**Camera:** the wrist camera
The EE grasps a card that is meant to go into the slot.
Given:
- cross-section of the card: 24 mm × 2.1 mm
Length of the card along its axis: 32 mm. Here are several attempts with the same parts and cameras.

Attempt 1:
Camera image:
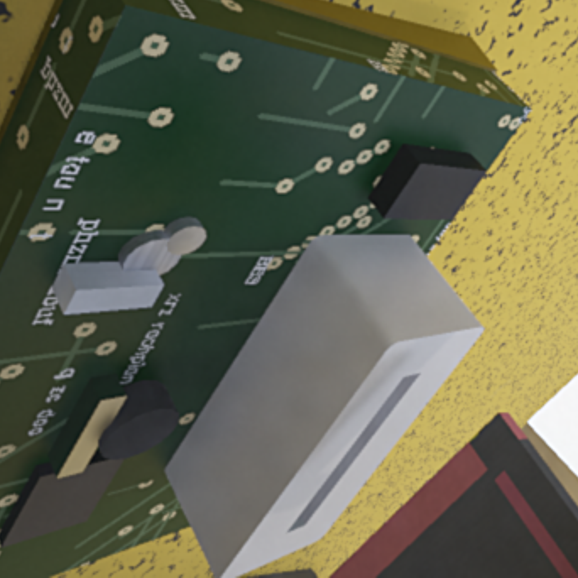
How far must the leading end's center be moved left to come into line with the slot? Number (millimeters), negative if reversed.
2.6

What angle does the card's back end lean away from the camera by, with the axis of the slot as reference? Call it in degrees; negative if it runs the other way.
1

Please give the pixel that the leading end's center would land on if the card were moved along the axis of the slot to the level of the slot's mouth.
(364, 425)

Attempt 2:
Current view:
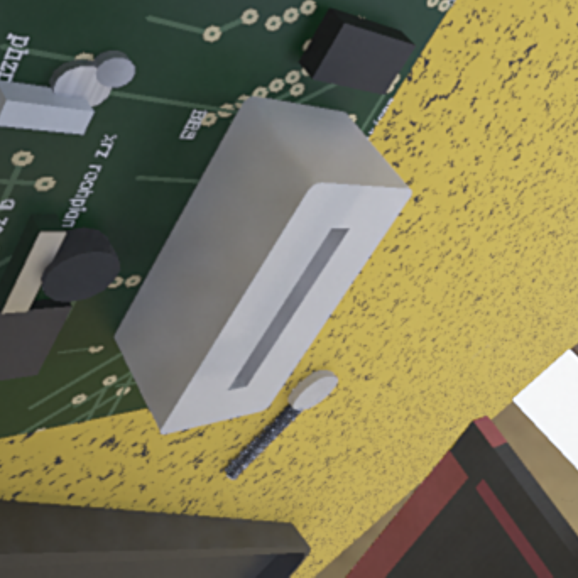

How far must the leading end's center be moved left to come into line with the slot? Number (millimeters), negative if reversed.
0.0

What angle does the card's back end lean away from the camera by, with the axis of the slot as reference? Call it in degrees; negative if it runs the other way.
0

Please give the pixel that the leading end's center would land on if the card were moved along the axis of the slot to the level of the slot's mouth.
(286, 312)

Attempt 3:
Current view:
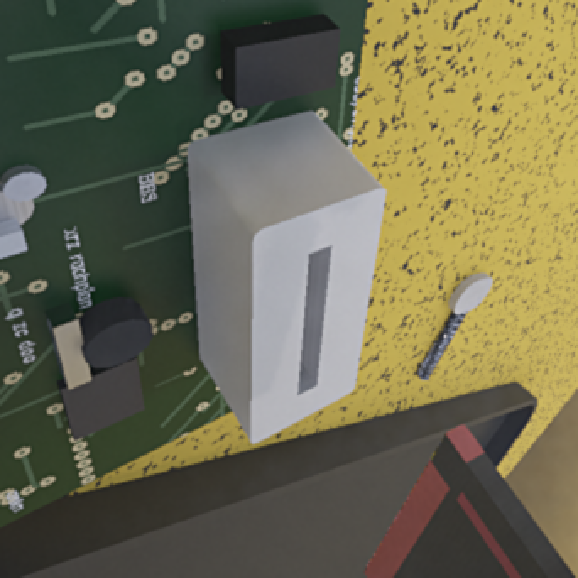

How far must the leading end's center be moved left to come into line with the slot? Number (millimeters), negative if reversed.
-2.3

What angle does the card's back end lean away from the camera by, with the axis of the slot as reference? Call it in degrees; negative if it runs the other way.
2

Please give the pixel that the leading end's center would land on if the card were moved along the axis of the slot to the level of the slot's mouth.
(294, 338)
